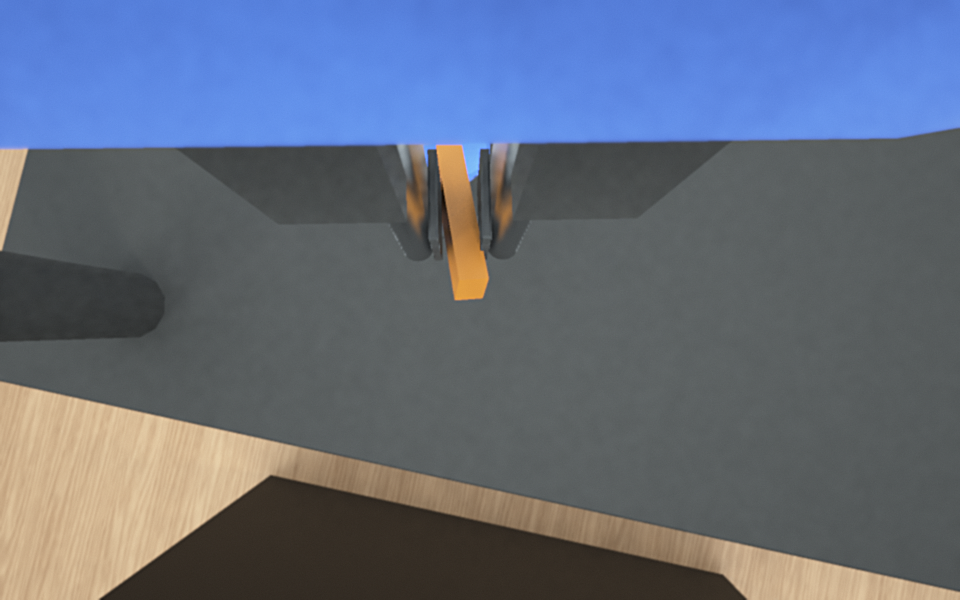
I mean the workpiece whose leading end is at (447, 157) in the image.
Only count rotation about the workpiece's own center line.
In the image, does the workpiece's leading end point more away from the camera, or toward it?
away
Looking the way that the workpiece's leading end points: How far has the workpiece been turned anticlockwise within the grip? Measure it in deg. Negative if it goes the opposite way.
-7
